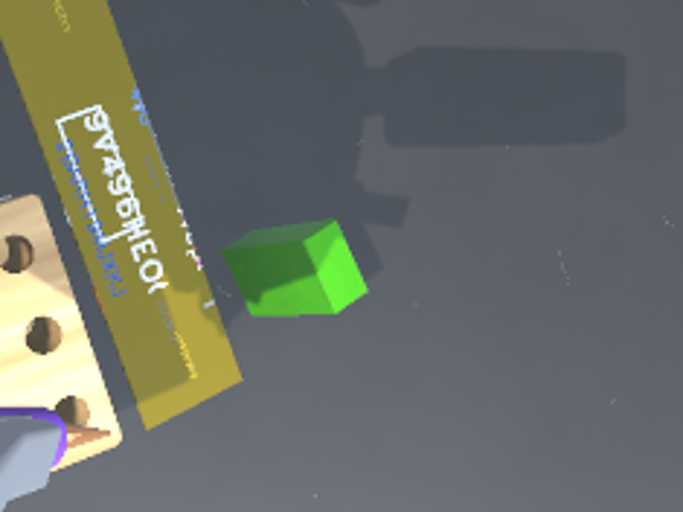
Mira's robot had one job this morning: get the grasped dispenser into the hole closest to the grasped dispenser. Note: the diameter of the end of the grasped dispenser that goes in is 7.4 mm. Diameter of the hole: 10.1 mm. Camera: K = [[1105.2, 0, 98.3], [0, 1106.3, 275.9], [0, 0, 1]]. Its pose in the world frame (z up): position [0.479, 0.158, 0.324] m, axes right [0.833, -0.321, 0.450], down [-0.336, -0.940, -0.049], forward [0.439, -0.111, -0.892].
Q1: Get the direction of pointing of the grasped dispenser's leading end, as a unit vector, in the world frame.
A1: [0.63, -0.30, -0.72]
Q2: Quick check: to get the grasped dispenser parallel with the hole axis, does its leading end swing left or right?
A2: left
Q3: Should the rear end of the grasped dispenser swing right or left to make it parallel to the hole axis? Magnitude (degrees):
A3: 30 degrees right
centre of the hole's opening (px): x=71, y=414
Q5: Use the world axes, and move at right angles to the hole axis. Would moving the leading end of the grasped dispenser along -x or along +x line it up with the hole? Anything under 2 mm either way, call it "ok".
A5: ok
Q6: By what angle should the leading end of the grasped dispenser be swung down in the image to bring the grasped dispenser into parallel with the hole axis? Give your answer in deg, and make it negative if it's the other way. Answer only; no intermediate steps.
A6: -9
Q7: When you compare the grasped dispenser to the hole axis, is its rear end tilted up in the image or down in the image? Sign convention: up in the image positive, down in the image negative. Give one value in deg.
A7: +9
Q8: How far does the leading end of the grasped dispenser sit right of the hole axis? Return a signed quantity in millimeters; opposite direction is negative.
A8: +0.4
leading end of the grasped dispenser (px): x=107, y=433
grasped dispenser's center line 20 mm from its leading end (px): x=80, y=435
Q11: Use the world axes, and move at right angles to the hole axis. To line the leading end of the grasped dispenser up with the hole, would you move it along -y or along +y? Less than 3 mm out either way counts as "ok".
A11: ok
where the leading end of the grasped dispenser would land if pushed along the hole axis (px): x=72, y=405
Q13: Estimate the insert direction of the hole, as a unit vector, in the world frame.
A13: [0.25, 0.00, -0.97]
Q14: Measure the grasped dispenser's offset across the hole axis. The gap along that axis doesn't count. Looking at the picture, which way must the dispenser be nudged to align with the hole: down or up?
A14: Down
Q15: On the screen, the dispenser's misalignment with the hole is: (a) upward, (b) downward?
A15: (a) upward
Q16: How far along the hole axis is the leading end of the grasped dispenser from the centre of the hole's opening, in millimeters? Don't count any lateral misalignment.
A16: Unclear when looking along the axis: about 25 to 56 mm. A look from the side would help.
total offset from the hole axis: 2.4 mm
